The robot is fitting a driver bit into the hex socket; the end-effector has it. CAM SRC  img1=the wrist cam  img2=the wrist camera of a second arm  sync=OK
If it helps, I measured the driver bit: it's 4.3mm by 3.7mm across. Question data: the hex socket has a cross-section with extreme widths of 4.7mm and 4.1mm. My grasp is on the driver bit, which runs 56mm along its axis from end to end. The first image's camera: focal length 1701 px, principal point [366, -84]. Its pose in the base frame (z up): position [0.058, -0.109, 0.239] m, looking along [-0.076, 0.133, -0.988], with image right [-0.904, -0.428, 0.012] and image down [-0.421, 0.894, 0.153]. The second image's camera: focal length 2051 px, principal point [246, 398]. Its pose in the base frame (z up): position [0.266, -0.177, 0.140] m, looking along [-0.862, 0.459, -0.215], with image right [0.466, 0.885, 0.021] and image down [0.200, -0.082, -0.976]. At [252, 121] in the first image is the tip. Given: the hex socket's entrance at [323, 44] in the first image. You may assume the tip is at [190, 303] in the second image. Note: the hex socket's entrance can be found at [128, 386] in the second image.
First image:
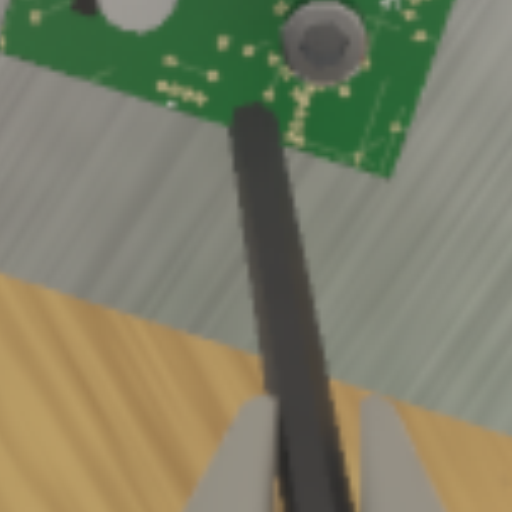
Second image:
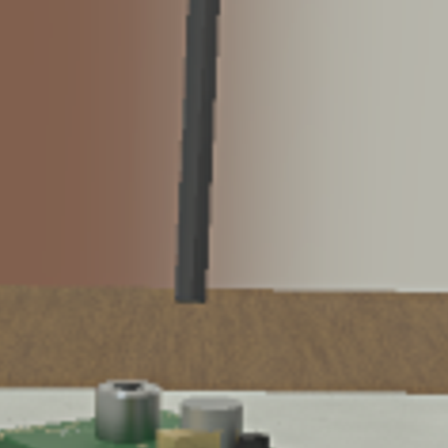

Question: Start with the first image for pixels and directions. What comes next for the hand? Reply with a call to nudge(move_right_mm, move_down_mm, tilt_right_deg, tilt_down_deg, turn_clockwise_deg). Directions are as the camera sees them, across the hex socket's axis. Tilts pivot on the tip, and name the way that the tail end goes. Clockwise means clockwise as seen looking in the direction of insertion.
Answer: nudge(6.0, -4.2, -7, -12, 2)
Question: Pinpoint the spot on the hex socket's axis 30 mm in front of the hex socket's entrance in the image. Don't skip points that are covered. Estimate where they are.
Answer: [318, 137]
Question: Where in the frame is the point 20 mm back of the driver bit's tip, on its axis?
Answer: [273, 246]
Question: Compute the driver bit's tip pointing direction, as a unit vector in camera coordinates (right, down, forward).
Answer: [-0.14, -0.36, 0.92]
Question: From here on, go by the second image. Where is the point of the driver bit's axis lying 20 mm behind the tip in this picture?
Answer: [197, 137]
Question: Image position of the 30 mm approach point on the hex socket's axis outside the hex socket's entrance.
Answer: [130, 137]
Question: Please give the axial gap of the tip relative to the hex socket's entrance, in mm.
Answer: 10.5
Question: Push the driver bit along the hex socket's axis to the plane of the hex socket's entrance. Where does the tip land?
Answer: [188, 388]
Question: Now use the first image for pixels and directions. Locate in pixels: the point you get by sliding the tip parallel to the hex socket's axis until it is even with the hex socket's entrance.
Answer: [258, 90]
